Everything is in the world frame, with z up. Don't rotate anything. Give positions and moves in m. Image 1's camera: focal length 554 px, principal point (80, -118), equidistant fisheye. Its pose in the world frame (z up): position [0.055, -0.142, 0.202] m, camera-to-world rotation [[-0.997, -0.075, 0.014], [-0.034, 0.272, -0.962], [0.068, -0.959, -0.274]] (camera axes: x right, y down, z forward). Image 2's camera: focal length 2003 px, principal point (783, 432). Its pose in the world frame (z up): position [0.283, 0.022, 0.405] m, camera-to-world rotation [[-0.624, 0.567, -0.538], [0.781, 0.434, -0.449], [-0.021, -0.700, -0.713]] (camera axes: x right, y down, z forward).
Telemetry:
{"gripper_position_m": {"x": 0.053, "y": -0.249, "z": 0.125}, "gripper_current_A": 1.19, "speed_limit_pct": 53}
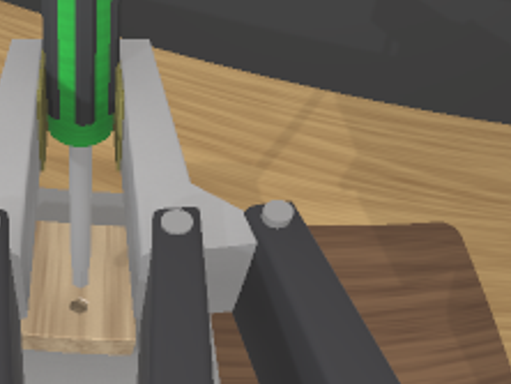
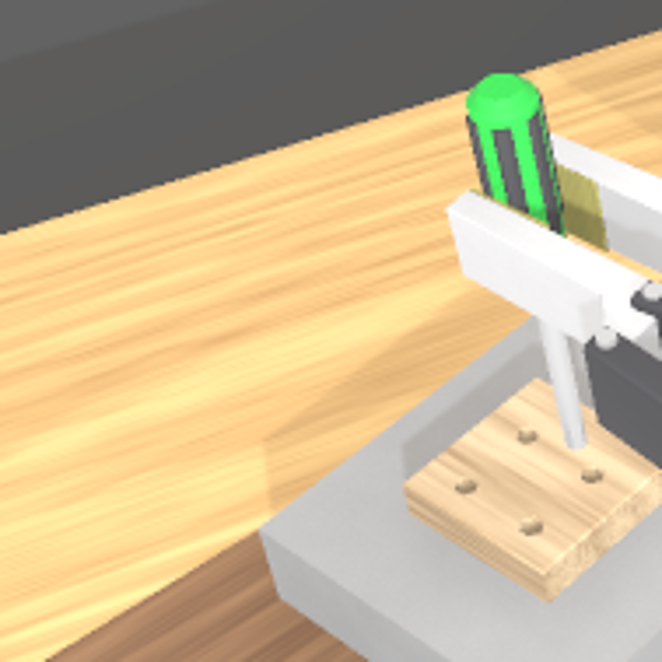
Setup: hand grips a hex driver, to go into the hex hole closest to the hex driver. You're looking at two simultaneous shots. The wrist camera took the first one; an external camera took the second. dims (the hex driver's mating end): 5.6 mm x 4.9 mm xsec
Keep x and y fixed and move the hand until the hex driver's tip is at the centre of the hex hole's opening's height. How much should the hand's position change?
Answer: {"x": 0.000, "y": 0.000, "z": -0.009}
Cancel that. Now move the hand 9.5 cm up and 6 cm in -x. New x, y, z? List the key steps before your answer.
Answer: Now at {"x": 0.053, "y": -0.249, "z": 0.125}
Move by {"x": -0.060, "y": 0.000, "z": 0.095}
x: 0.053 - 0.060 = -0.007
y: -0.249 + 0.000 = -0.249
z: 0.125 + 0.095 = 0.220
So: {"x": -0.007, "y": -0.249, "z": 0.220}
